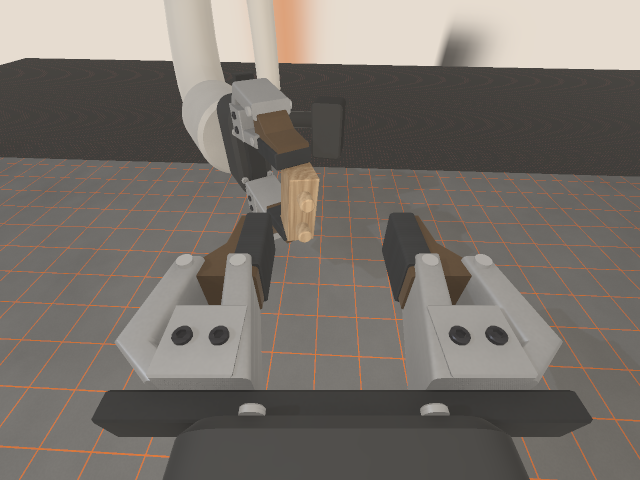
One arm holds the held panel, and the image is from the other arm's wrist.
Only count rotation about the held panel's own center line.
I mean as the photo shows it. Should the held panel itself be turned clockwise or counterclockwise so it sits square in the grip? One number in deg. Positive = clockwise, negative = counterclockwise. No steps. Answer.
-6

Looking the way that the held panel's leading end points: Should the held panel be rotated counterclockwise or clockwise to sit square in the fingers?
Clockwise

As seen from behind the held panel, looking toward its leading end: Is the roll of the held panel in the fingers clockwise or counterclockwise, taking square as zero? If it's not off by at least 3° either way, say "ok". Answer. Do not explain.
Counterclockwise
